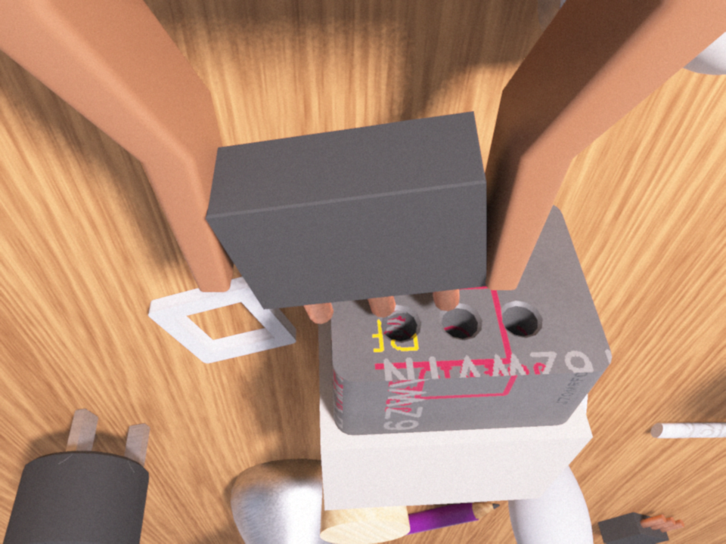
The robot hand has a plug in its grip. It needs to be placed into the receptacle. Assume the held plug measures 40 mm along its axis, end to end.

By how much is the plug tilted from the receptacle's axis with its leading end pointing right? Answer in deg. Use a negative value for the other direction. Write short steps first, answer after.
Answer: Leading end at [383, 306]
30 mm back along its center line: [354, 209]
If it were straight, that would be at [394, 195]
The difference has a component of 35.4 px left
At about 6.65 px/mm, that's 35.4 / 6.65 = 5.3 mm
Its rear end leans asin(5.3 / 30) = 10° that way, so its leading end points right
So: +10

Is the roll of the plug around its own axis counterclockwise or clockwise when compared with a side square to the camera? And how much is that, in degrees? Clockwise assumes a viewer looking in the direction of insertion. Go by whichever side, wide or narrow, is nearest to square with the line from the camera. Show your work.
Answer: Across its leading end, its midline runs from [310, 313] to [458, 298]
Square to the camera, that would run from [311, 327] to [454, 285]
So it's rolled about 12° clockwise
So: clockwise, 12°

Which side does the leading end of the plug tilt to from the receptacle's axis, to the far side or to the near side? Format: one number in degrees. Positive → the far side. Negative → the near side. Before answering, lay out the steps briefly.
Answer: Leading end at [383, 306]
30 mm back along its center line: [354, 209]
If it were straight, that would be at [394, 195]
The difference has a component of 17.5 px to the near side
At about 4.93 px/mm, that's 17.5 / 4.93 = 3.5 mm
Its rear end leans asin(3.5 / 30) = 7° that way, so its leading end points to the far side
So: +7

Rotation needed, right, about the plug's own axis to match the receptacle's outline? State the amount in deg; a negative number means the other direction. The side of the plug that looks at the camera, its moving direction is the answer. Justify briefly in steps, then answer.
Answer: Across its leading end, its midline runs from [310, 313] to [458, 298]
Matched to the receptacle, that would run from [310, 316] to [457, 295]
So it's rolled about 3° left
So: +3

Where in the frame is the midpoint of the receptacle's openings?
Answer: [460, 321]

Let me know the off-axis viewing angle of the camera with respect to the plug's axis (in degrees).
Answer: 30°

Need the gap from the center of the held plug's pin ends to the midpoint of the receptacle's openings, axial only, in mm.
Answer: 4.0 mm

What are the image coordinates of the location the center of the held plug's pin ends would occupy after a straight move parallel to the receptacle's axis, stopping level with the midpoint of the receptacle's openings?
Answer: [382, 317]
